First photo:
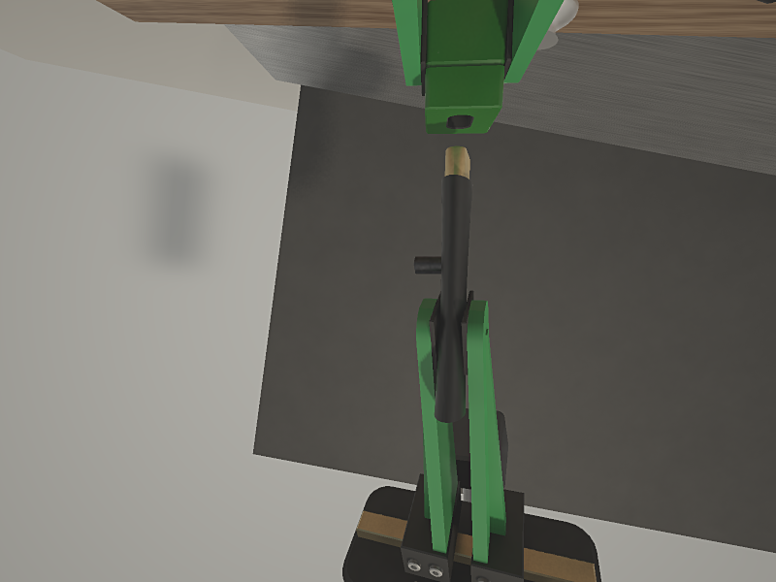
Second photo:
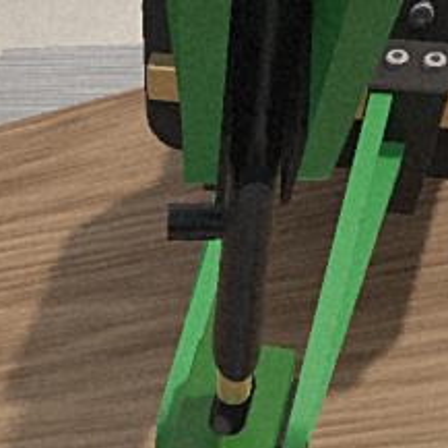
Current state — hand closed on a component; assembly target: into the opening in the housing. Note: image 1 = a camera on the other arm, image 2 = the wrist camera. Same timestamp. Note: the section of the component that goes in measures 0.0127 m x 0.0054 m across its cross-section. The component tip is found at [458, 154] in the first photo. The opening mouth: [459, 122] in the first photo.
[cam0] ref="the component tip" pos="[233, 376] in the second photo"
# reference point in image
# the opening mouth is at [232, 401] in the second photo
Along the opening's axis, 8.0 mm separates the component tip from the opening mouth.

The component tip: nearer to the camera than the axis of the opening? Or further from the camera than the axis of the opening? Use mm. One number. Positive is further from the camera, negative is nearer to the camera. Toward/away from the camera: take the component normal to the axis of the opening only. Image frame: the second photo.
-0.2
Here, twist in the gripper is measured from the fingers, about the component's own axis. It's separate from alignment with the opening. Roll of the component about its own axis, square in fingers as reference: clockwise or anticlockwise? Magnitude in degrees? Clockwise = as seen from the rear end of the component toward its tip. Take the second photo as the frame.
0.0°
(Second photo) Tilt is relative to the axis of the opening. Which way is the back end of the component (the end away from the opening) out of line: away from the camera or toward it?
Away from the camera
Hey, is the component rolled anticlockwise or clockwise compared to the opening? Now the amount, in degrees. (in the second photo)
12.6° anticlockwise
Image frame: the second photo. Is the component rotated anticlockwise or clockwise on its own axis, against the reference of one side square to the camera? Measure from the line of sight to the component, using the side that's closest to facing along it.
Anticlockwise
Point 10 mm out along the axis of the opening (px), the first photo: [457, 161]
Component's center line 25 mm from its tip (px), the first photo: [455, 247]
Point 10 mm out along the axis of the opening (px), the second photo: [234, 368]
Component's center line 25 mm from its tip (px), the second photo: [244, 249]
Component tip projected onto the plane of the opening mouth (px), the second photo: [232, 402]
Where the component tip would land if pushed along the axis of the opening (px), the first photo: [459, 122]
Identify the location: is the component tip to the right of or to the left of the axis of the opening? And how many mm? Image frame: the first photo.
0.0 mm
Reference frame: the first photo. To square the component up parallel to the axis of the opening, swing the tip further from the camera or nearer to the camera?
Nearer
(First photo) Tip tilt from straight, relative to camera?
9.4° away from the camera.
